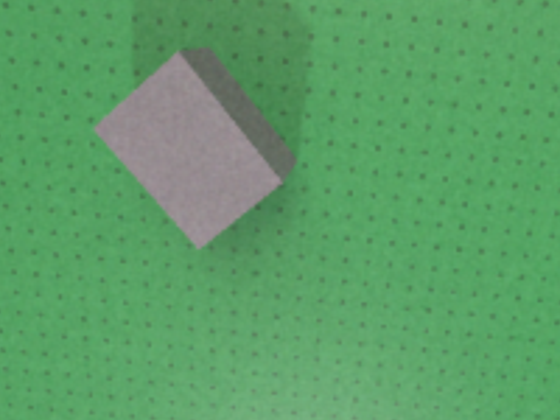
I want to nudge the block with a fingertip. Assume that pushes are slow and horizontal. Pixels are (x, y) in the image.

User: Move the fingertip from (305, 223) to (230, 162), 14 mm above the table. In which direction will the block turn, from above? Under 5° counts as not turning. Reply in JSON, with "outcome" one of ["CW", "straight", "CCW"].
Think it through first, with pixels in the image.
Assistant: In the image, it goes mostly left.
The center of mass is at (204, 145). Projected to the push's height, it's at (208, 143).
The push's line passes through the center of mass.
Pushing left, through the center of mass, slides it with almost no turn.
Answer: {"outcome": "straight"}
